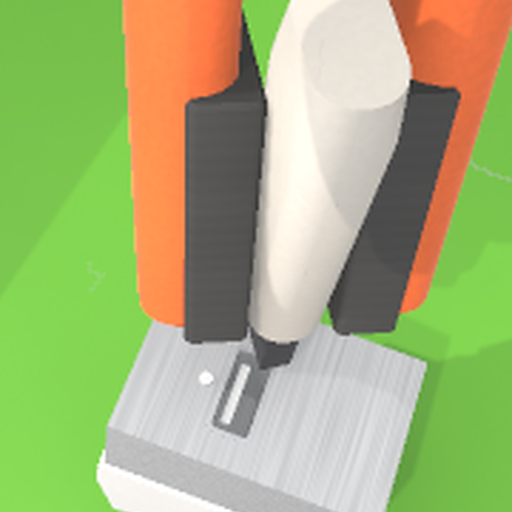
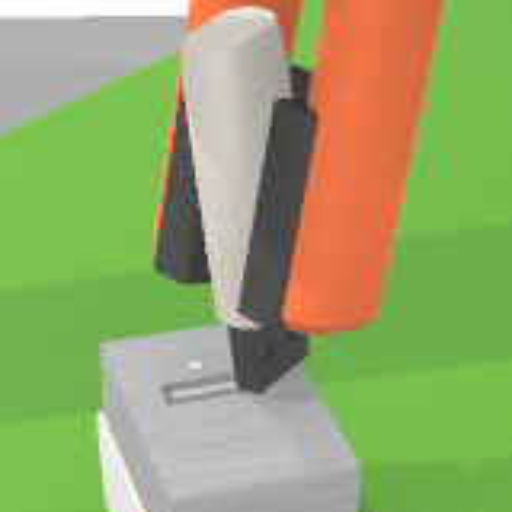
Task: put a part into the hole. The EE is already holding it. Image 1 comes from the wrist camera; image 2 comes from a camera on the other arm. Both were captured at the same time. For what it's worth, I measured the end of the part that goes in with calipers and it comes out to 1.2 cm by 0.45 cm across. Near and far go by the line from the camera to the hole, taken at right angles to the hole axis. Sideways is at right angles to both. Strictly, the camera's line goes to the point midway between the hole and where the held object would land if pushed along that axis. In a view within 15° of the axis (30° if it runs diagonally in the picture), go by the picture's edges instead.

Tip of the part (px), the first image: (264, 329)
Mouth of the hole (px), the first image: (242, 393)
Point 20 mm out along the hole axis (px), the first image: (273, 314)
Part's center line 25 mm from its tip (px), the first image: (293, 232)
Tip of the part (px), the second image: (273, 371)
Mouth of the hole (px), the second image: (205, 388)
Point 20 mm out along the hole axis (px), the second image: (205, 269)
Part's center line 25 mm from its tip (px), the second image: (254, 222)
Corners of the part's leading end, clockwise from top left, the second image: (235, 387), (287, 346), (311, 355), (259, 396)
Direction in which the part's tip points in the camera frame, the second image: [0.11, 0.77, 0.63]
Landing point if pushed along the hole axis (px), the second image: (273, 375)
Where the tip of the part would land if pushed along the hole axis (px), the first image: (263, 332)
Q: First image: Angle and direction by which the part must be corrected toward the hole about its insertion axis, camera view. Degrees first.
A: 33° clockwise
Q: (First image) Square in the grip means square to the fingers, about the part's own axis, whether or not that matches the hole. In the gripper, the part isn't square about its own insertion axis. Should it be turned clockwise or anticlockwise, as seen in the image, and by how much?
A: clockwise, 9°
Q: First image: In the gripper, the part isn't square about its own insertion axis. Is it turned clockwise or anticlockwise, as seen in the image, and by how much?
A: anticlockwise, 9°
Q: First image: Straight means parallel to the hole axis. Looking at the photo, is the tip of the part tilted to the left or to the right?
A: To the right.
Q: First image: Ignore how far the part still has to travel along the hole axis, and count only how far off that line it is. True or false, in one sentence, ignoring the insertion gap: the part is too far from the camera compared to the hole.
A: True, it is too far from the camera.
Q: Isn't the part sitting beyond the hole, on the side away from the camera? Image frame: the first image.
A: Yes
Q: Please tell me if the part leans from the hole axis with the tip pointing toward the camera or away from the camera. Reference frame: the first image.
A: Away
